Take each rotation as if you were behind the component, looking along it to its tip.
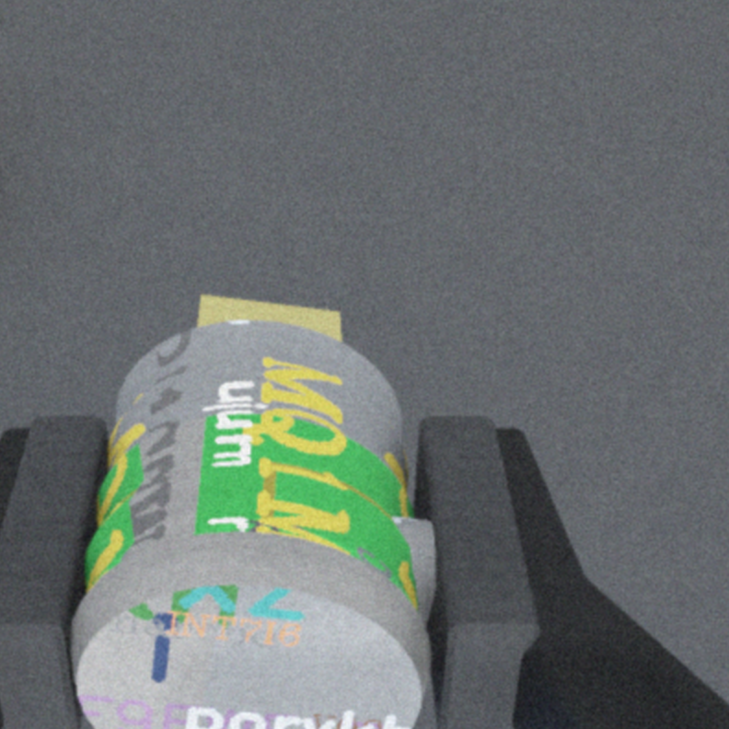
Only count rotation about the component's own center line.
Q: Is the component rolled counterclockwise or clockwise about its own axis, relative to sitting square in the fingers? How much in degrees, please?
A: clockwise, 8 deg

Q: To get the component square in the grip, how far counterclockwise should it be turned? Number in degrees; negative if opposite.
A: 8
